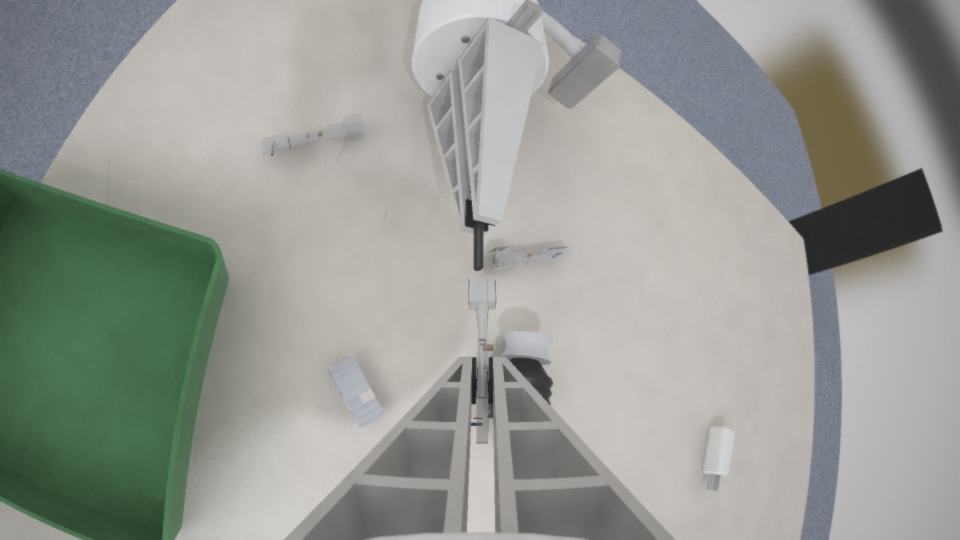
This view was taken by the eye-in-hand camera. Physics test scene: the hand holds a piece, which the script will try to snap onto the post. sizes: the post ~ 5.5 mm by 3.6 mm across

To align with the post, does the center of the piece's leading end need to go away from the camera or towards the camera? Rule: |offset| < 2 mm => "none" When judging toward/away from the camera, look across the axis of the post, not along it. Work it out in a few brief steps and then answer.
Leading end at (482, 279), post at (478, 269)
Gap along the axis ≈ 10.0 mm
Pushed straight on, it lands at (482, 257)
Its miss has a component of 12.3 px towards the camera
Scale that way ≈ 0.83 px/mm
Offset = 12.3 / 0.83 = 14.8 mm
Final answer: Away
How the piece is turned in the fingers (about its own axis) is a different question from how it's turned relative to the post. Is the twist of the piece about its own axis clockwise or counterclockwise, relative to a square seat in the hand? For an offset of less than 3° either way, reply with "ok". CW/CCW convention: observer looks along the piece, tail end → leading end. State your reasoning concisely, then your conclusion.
Across its leading end, its midline runs from (469, 280) to (495, 279)
Square in the fingers, that would run from (469, 280) to (495, 279)
So it's rolled about 0°
Final answer: ok
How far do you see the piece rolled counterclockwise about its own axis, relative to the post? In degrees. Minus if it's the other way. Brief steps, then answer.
Across its leading end, its midline runs from (469, 280) to (495, 279)
Matched to the post, that would run from (470, 277) to (493, 282)
So it's rolled about 30° counterclockwise
Final answer: +30
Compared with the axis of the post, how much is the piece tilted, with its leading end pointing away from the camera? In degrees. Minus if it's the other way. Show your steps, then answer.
If it were straight, the piece would be seen about 71° from end-on
It's seen about 71° from end-on
Its tail end leans 71 - 71 = 0°
Final answer: 0
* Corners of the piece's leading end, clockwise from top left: (468, 274), (496, 274), (495, 284), (469, 284)
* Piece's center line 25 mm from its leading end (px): (482, 340)
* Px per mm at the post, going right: 2.2
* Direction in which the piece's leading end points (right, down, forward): [0.01, -0.94, 0.33]
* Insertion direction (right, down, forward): [0.01, -0.94, 0.33]
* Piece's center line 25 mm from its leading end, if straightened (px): (482, 340)
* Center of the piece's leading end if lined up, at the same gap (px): (478, 290)
